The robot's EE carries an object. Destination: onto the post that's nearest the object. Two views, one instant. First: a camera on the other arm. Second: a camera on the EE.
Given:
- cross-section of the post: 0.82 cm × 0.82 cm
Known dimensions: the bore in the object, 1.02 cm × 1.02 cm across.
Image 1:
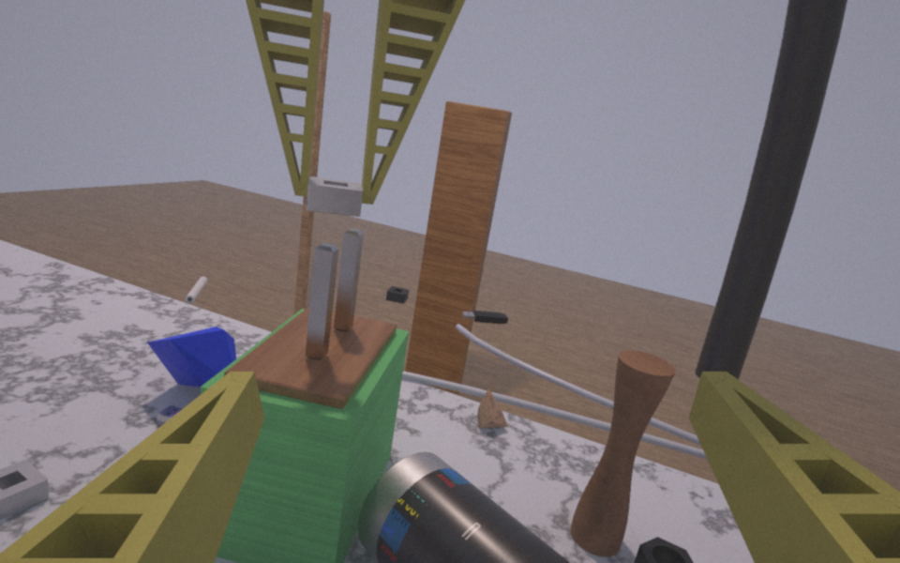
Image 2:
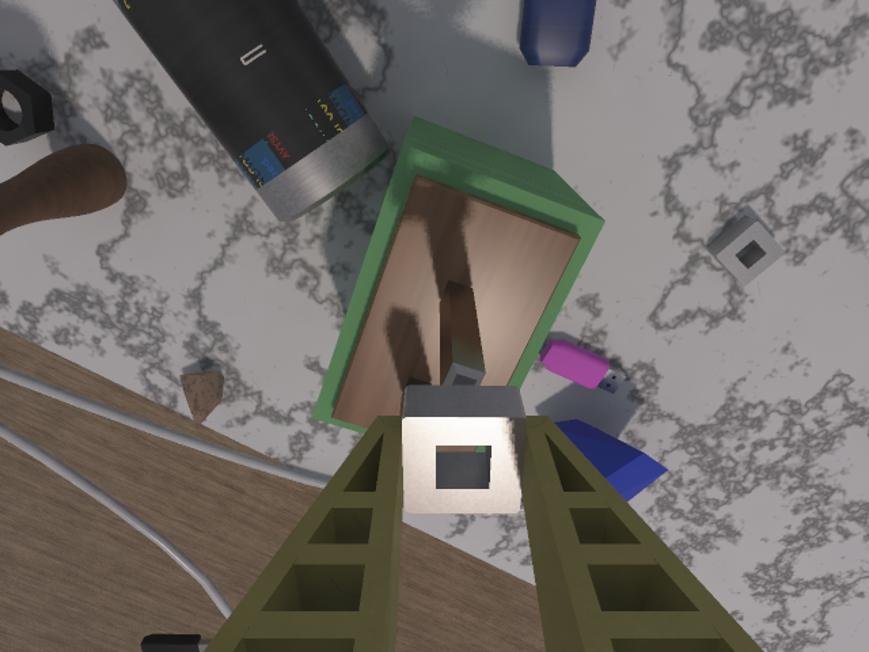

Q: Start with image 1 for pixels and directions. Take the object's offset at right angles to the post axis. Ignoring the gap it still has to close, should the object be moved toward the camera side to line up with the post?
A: Yes
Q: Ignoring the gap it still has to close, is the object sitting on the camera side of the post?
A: No
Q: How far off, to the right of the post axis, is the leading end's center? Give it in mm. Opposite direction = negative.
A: 1
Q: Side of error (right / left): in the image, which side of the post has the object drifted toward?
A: Right
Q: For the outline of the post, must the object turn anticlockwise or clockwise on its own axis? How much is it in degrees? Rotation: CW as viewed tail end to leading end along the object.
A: 20° clockwise
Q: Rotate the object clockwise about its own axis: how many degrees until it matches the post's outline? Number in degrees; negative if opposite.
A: 20
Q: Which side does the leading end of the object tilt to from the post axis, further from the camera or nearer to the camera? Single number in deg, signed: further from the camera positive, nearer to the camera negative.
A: 0
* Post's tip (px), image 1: [327, 244]
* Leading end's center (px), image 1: [333, 208]
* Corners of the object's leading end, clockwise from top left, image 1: [308, 200], [358, 207], [360, 217], [305, 210]
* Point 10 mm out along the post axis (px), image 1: [329, 222]
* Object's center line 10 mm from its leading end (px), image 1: [335, 185]
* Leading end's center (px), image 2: [461, 431]
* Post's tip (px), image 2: [463, 385]
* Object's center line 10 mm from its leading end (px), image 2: [463, 463]
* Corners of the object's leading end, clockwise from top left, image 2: [404, 384], [519, 384], [512, 475], [407, 474]
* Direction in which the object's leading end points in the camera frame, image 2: [0.01, -0.43, 0.90]
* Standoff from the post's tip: 16 mm
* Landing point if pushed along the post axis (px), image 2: [458, 388]
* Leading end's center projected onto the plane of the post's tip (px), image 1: [329, 244]
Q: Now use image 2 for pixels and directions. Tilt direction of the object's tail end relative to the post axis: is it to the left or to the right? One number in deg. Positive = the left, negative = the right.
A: 0
